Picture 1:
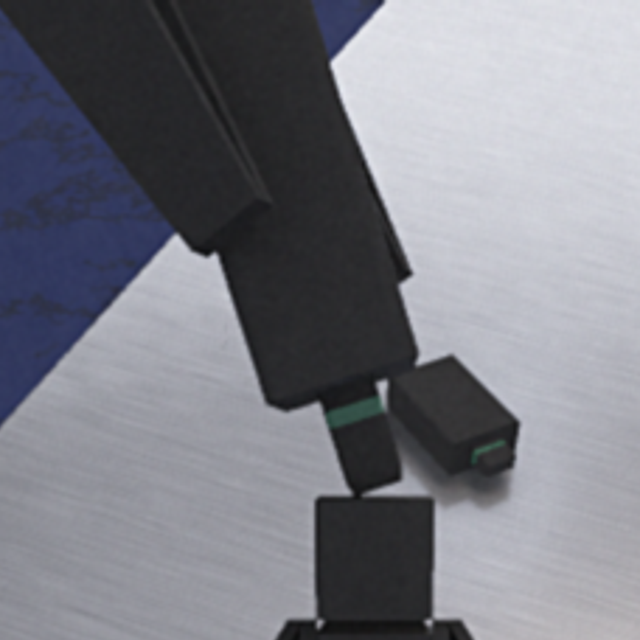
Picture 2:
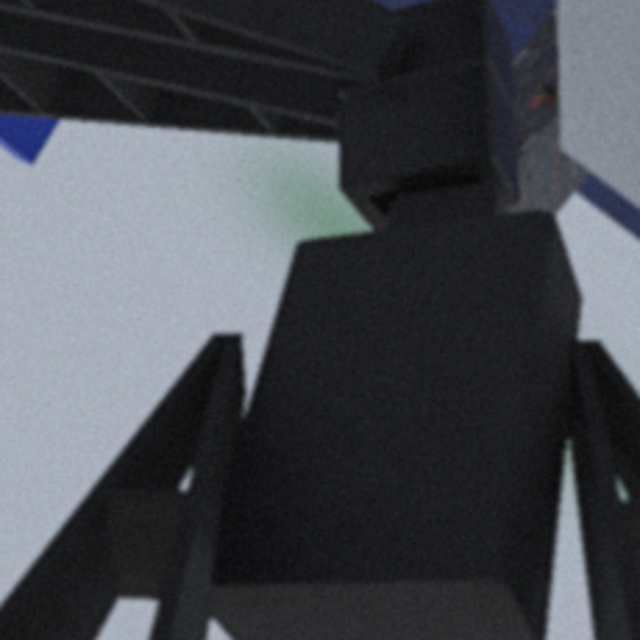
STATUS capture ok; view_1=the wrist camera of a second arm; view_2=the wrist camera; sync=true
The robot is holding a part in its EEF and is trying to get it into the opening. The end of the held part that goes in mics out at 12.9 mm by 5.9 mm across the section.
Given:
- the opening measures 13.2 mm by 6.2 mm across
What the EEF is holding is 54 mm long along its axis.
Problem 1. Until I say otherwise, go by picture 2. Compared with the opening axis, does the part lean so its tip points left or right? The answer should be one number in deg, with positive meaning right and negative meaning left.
+9.3

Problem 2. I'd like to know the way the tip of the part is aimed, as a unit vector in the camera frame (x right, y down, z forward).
[0.17, -0.78, 0.60]

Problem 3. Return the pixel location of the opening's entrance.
[430, 197]

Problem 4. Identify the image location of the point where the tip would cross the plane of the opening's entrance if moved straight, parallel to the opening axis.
[451, 195]

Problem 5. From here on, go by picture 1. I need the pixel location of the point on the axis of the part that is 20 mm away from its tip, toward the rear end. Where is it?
[318, 299]

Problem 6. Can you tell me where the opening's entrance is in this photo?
[374, 498]

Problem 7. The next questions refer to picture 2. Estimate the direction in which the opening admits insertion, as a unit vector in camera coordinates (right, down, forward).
[-0.01, -0.93, 0.38]

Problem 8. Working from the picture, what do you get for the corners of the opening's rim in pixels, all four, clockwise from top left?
[366, 195], [476, 172], [493, 199], [386, 221]

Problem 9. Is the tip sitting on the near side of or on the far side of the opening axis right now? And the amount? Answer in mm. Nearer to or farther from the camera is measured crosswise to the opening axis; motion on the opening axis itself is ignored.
0 mm

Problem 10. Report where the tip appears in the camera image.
[452, 204]

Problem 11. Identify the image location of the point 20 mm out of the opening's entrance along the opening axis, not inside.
[433, 357]

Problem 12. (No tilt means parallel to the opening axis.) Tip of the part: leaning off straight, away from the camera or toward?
Away

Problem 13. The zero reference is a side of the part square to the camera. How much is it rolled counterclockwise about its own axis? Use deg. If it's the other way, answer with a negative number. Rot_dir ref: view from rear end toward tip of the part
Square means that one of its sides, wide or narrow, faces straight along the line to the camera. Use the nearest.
+25.3

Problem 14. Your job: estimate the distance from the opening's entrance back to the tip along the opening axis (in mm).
1

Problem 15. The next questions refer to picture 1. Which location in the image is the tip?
[378, 487]

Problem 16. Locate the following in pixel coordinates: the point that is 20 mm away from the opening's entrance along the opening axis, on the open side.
[374, 299]

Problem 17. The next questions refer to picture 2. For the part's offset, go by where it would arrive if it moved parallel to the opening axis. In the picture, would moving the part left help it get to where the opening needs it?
Yes

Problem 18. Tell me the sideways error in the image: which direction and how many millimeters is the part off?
Right, 3 mm

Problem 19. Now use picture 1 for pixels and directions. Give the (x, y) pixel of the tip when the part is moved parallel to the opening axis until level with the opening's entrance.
[378, 499]

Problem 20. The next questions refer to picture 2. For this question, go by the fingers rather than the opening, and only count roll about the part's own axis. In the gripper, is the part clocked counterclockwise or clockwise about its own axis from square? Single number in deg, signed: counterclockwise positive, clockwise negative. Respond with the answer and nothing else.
+19.4

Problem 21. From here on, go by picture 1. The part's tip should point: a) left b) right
a

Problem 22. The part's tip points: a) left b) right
b

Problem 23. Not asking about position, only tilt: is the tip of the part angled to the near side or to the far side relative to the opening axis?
Far side
